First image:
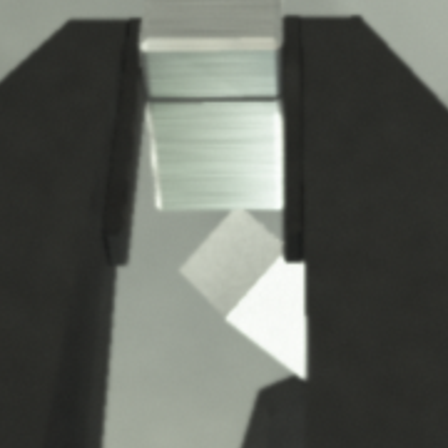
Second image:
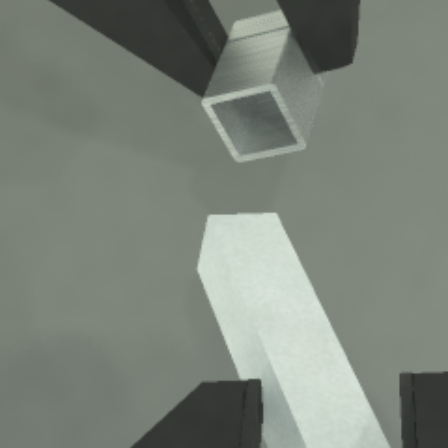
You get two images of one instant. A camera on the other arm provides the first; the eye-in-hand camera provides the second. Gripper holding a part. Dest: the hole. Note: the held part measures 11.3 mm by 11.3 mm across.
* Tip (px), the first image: (232, 259)
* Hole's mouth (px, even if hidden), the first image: (223, 162)
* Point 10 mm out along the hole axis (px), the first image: (227, 222)
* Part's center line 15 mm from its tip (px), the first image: (289, 307)
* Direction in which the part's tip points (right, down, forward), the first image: [-0.48, -0.55, -0.69]
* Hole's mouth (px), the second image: (254, 124)
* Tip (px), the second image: (236, 241)
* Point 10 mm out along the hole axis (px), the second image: (241, 162)
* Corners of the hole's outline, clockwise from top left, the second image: (209, 104), (270, 90), (298, 143), (239, 156)
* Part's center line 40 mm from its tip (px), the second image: (319, 430)
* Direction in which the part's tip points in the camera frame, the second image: [-0.37, -0.71, 0.60]
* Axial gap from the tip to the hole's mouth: 23 mm
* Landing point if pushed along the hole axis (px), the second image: (266, 149)
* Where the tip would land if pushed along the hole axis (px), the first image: (223, 128)
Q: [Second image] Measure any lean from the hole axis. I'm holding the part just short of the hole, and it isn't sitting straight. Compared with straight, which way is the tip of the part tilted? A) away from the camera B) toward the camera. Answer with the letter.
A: A
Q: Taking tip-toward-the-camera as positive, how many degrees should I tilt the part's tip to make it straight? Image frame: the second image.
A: 11.1 degrees
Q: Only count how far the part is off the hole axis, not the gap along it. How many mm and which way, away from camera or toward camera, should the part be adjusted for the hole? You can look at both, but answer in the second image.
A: 4 mm toward the camera.
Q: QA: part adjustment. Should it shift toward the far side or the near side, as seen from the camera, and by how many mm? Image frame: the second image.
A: Near side, 4 mm
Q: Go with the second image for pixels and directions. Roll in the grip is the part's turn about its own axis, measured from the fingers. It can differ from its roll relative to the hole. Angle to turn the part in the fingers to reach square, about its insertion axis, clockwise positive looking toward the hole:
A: -18.9°
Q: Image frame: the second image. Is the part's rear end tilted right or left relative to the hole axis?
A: Right
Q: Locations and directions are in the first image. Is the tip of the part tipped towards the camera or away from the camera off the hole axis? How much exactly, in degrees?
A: Towards, 8.8 degrees
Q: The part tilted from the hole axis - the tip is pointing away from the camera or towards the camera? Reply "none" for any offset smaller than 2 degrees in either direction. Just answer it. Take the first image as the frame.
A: Towards
